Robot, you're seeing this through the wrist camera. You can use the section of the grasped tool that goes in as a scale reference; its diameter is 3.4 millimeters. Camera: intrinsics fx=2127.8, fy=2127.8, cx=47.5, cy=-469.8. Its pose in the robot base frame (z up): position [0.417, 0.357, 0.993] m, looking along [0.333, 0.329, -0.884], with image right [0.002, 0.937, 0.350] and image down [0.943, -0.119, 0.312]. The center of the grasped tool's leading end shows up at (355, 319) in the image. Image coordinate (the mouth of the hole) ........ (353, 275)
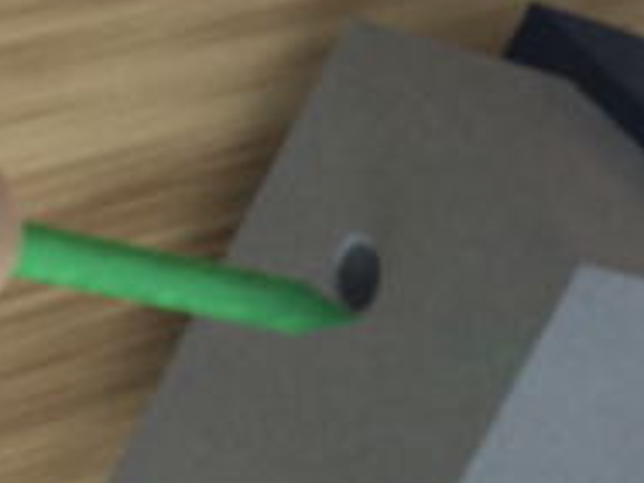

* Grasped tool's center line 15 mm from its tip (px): (178, 281)
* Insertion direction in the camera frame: [0.83, 0.33, 0.45]
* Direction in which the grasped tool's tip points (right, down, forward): [0.84, 0.33, 0.44]
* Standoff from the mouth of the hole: 3 mm
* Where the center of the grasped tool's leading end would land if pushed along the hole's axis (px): (390, 327)
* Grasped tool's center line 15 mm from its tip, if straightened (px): (179, 281)

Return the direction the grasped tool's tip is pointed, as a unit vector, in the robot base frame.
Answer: [0.46, 0.89, 0.01]

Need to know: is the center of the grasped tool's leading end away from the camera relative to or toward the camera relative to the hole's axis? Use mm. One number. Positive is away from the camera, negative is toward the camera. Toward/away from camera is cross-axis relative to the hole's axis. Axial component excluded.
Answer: -5

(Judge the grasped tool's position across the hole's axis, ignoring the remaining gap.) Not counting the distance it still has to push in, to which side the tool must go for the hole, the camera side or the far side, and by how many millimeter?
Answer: To the far side, 5 mm.

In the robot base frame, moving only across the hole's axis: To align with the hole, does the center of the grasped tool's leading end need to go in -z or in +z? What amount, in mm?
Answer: 6 mm -z

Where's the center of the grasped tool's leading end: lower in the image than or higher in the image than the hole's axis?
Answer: Lower

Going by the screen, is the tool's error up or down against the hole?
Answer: The error is down on the screen.

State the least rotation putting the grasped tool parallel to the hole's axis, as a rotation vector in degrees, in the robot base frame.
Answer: [0, 0, 0]

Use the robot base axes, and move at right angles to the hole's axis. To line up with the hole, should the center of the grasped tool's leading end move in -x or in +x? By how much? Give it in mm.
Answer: 0 mm
